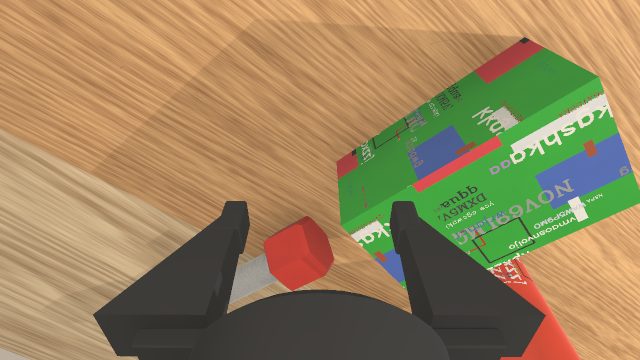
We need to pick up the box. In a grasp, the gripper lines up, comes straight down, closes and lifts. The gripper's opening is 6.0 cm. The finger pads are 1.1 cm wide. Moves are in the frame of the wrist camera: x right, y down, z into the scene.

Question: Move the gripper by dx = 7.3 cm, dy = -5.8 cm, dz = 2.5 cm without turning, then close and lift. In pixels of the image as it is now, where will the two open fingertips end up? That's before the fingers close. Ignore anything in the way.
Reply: [407, 90] and [529, 90]

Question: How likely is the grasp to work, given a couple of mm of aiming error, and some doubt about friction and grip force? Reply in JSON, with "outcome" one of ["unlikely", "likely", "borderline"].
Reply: {"outcome": "unlikely"}

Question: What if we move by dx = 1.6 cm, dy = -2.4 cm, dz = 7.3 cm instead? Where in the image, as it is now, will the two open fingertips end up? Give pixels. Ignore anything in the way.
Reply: [297, 164] and [393, 164]

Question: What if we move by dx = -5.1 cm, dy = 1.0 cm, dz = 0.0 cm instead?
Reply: [129, 237] and [270, 237]

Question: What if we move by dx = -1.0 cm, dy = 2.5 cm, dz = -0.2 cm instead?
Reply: [224, 273] and [368, 273]

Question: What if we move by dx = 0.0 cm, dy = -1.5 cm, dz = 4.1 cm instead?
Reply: [263, 179] and [375, 179]

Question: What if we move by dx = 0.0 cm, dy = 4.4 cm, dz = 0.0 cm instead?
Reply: [248, 318] and [390, 318]

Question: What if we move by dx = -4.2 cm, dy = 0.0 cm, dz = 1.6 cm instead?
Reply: [166, 210] and [294, 210]
